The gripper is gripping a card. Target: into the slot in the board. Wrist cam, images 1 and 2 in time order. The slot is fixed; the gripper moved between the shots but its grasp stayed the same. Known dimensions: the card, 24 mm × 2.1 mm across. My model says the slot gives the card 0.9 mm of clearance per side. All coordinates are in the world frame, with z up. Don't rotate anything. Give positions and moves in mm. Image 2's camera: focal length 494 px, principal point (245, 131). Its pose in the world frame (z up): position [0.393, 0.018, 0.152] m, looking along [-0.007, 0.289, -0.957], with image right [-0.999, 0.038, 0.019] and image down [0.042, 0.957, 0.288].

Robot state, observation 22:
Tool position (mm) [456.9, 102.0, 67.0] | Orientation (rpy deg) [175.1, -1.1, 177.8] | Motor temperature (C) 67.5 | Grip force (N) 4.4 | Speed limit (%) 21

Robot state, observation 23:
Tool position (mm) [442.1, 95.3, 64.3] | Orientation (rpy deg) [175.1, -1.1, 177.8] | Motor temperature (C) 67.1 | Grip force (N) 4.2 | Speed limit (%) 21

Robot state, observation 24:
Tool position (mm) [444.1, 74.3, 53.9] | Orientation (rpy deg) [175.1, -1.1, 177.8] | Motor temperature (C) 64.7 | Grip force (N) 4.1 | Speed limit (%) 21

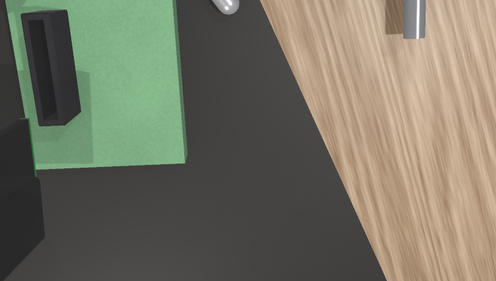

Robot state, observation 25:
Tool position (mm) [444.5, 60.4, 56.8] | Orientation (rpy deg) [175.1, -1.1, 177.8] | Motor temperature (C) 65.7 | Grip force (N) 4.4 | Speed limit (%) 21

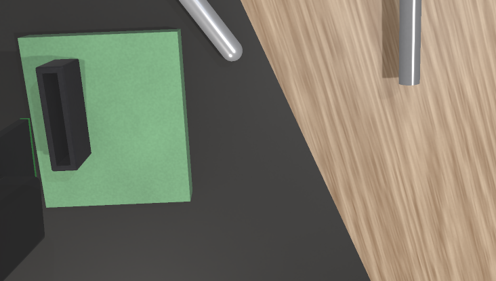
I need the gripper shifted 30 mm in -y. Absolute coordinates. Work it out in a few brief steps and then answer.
Now at [444.5, 60.4, 56.8]
Move by [0.0, -30.0, 0.0]
x: 444.5 + 0.0 = 444.5
y: 60.4 - 30.0 = 30.4
z: 56.8 + 0.0 = 56.8
Answer: [444.5, 30.4, 56.8]

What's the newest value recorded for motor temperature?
65.7 C

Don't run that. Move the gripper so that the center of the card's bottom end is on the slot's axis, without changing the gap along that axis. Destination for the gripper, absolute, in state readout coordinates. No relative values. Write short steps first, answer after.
Now at [444.5, 60.4, 56.8]
Move by [-2.9, -7.6, 0.0]
x: 444.5 - 2.9 = 441.6
y: 60.4 - 7.6 = 52.8
z: 56.8 + 0.0 = 56.8
Answer: [441.6, 52.8, 56.8]
